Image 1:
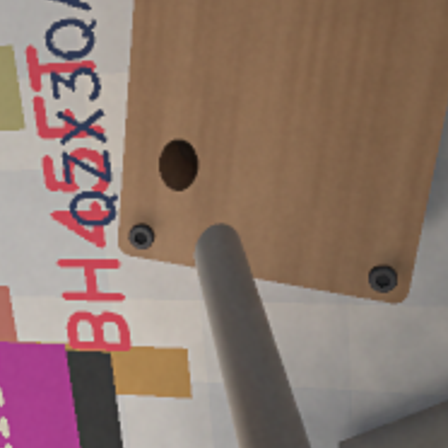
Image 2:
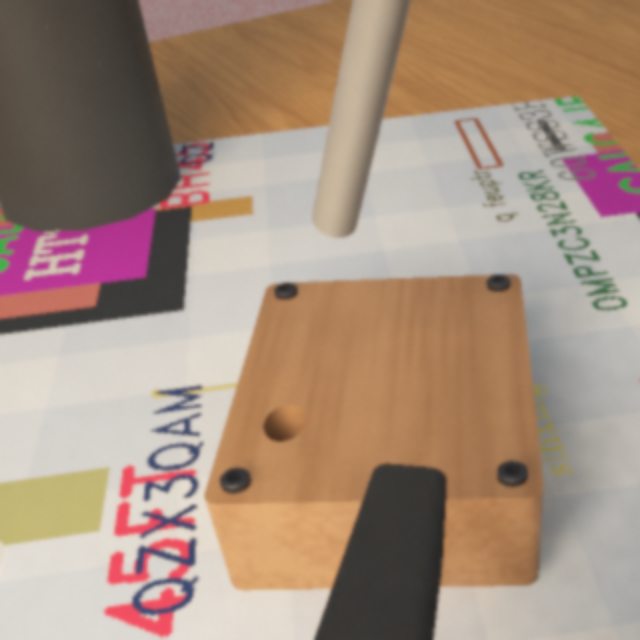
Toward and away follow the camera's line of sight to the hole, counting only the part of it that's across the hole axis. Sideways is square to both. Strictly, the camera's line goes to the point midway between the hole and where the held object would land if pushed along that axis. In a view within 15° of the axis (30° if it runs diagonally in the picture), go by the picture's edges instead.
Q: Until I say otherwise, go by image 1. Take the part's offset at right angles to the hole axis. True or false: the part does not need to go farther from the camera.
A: False
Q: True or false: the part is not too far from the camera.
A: True
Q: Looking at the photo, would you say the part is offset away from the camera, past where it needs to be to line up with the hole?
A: No
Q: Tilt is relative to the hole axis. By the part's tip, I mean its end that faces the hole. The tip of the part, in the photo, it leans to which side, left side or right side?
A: left
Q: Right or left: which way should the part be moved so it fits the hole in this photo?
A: left
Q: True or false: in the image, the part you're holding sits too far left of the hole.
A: False
